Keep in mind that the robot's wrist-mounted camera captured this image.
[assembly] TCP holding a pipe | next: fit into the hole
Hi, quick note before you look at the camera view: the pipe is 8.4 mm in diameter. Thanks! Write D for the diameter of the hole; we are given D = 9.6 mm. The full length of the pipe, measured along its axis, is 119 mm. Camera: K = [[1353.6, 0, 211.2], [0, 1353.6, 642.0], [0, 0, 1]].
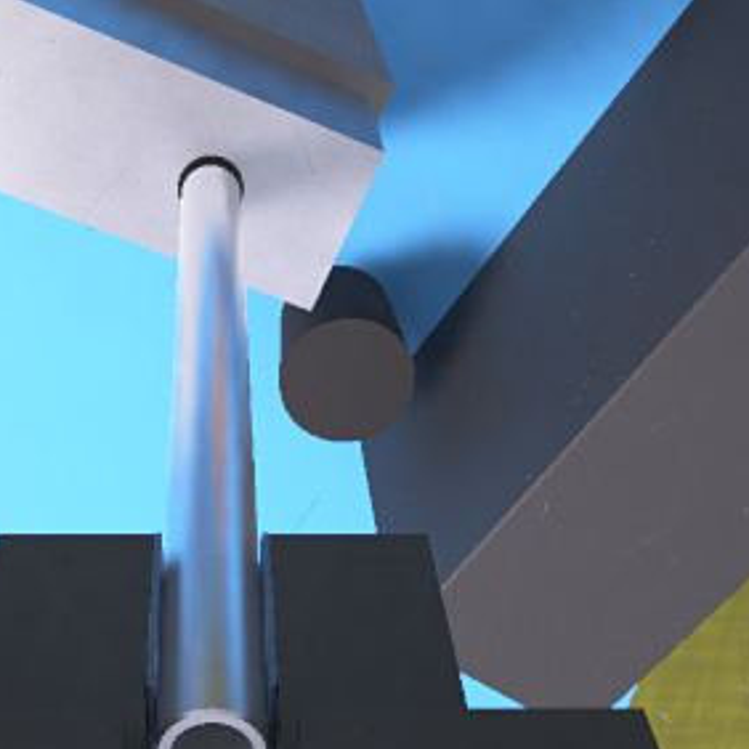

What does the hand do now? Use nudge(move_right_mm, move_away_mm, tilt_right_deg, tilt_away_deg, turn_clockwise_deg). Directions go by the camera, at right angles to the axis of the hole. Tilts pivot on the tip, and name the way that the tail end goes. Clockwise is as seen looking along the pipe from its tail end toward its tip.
nudge(0.0, 0.0, 0, 0, 0)
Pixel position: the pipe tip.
[210, 195]
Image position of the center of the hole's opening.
[210, 189]
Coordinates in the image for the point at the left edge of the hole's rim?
[177, 189]
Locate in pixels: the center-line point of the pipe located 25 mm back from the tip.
[211, 262]
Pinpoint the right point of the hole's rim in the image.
[244, 189]
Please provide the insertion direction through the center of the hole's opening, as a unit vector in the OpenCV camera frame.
[0.00, -0.60, 0.80]
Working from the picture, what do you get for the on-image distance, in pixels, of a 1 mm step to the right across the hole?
7.0
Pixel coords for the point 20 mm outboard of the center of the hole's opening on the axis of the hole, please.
[210, 240]
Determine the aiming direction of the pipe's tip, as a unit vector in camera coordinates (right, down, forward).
[0.00, -0.60, 0.80]
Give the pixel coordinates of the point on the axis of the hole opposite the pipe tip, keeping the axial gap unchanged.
[210, 195]
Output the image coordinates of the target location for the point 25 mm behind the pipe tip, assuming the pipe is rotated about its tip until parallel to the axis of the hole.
[210, 262]
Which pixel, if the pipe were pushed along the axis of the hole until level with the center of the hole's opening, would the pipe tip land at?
[210, 189]
